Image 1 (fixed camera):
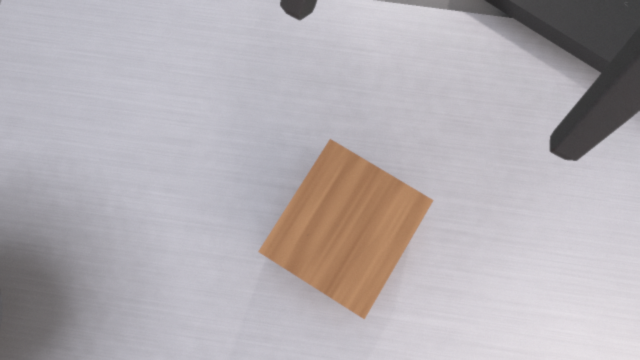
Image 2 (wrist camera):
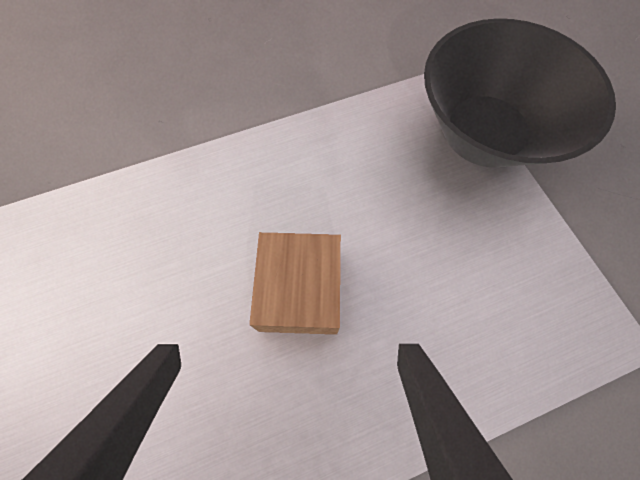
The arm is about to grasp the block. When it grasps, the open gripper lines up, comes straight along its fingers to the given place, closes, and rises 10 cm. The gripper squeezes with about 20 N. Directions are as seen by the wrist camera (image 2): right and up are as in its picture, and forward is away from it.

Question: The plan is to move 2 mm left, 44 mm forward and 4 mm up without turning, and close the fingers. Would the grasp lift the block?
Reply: No

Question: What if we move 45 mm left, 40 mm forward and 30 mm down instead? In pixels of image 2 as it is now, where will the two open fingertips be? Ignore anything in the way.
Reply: (114, 393) and (274, 392)

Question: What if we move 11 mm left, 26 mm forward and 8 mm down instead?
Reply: (180, 354) and (356, 353)

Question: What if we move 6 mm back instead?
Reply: (172, 361) and (402, 361)

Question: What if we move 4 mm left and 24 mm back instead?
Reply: (125, 386) and (402, 385)

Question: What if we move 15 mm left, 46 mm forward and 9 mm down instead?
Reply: (187, 340) and (342, 340)

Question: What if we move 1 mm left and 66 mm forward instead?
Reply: (229, 312) and (366, 311)

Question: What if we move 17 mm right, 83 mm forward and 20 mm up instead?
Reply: (270, 270) and (395, 269)

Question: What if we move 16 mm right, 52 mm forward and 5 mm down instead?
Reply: (259, 330) and (407, 329)
